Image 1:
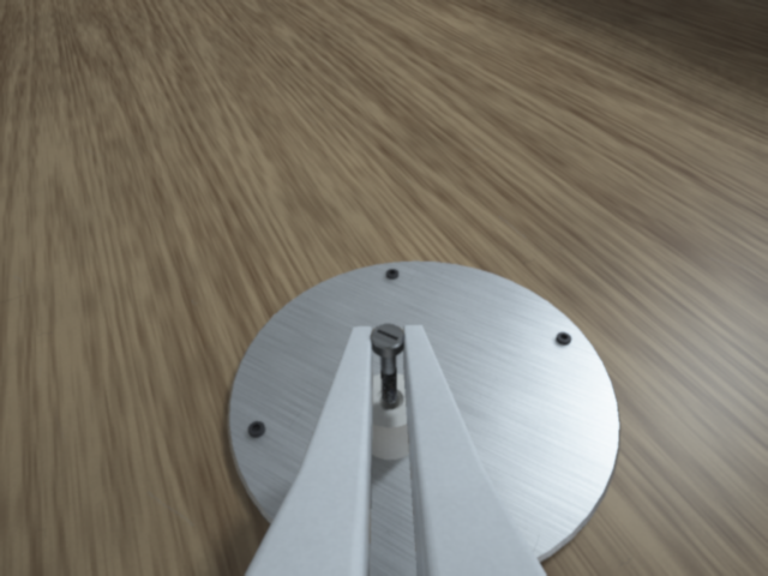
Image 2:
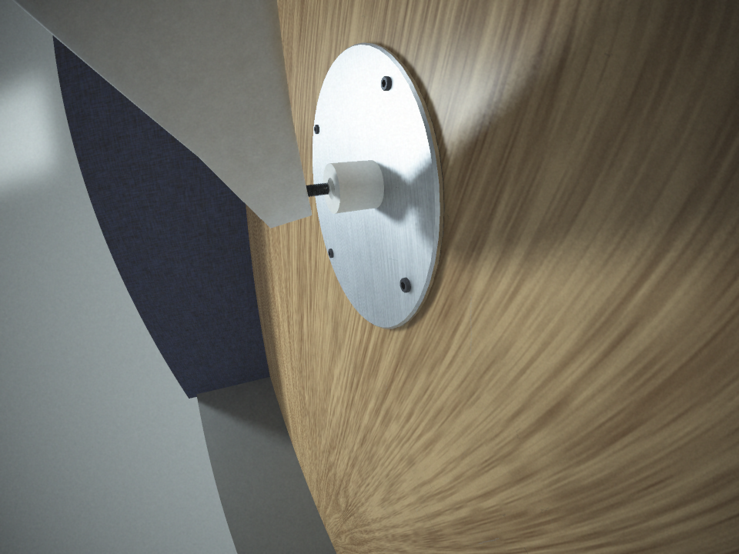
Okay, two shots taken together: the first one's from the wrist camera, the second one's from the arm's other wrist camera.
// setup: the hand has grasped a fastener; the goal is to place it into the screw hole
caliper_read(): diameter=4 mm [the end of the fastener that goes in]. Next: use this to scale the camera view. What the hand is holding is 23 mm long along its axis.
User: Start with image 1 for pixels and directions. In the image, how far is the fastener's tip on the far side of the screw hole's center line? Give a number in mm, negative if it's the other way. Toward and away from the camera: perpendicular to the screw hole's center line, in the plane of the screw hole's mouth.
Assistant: -0.4
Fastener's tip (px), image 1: (389, 397)
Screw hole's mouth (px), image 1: (389, 399)
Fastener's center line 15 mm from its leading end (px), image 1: (388, 358)
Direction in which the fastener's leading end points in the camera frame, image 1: [0.03, 0.73, 0.68]
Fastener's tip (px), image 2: (327, 188)
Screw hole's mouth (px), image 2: (331, 188)
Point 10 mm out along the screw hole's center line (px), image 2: (300, 192)
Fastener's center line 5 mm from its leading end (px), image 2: (312, 190)
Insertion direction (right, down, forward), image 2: [0.91, -0.20, 0.38]
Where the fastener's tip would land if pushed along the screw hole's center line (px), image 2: (331, 188)
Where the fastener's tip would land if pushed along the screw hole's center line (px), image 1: (389, 400)
